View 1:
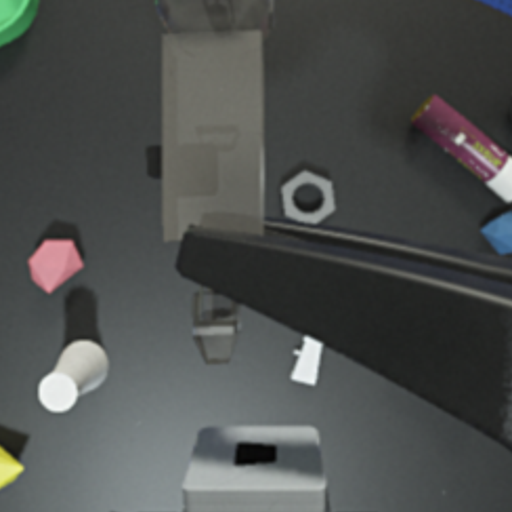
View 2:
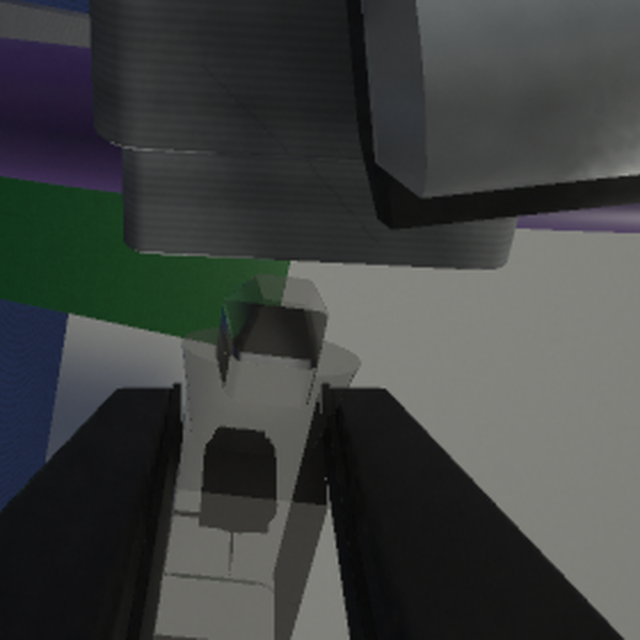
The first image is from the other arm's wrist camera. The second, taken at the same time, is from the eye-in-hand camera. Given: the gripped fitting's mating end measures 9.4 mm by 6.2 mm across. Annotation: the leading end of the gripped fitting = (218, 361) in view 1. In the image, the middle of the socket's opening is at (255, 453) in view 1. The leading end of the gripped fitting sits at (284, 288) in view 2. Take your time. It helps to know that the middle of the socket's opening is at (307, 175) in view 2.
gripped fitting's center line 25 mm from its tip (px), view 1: (216, 187)
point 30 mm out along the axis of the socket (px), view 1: (253, 253)
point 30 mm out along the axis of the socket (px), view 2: (277, 471)
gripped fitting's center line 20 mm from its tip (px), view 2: (250, 454)
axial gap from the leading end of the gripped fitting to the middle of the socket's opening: 14.4 mm
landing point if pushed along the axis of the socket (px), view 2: (299, 138)
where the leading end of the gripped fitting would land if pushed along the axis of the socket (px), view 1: (221, 452)

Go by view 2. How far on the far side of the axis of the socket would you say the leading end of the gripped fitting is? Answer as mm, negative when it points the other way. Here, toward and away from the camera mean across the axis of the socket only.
5.2

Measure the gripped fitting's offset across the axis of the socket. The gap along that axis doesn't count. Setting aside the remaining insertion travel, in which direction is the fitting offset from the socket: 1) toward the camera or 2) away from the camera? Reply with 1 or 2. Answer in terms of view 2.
2

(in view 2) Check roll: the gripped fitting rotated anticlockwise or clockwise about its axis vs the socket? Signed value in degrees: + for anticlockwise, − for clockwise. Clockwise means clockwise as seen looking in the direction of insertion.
0

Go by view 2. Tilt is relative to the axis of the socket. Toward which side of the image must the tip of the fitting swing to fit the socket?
Left

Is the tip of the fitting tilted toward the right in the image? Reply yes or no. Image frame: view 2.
yes
